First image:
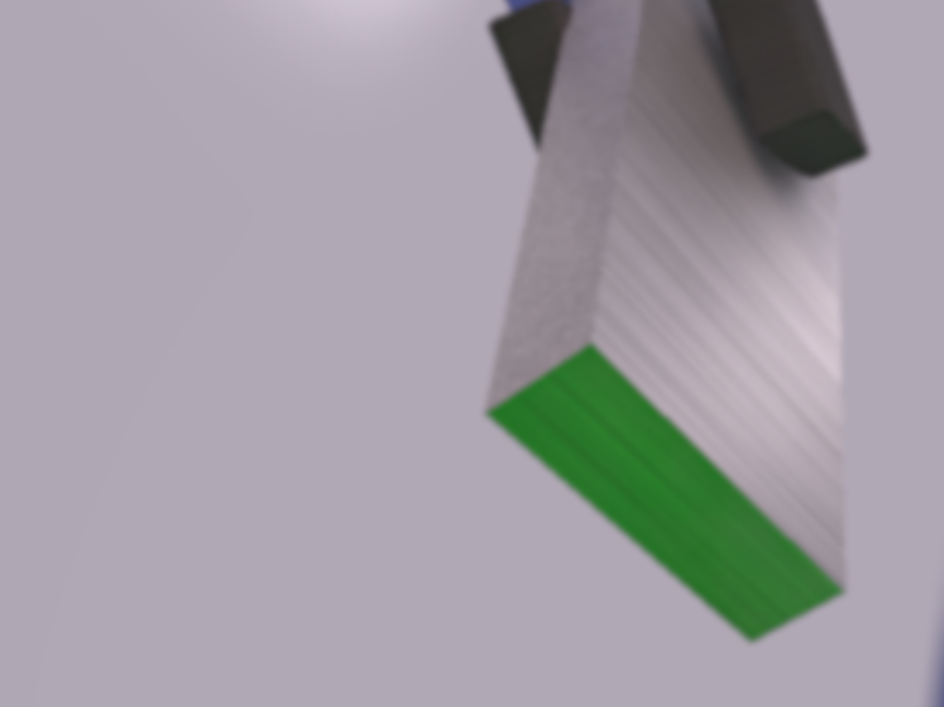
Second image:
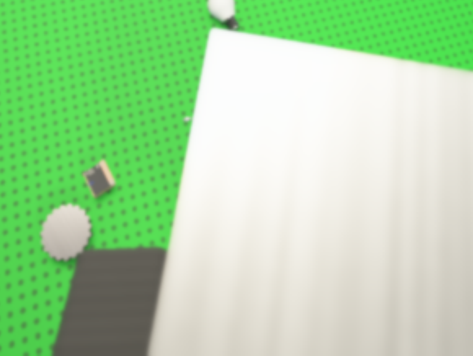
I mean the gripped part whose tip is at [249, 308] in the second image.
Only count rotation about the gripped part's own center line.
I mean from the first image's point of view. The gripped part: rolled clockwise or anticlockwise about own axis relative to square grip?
Anticlockwise
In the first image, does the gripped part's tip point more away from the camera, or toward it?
Toward
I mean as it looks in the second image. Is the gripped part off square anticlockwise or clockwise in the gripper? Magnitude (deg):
Clockwise, 11 degrees
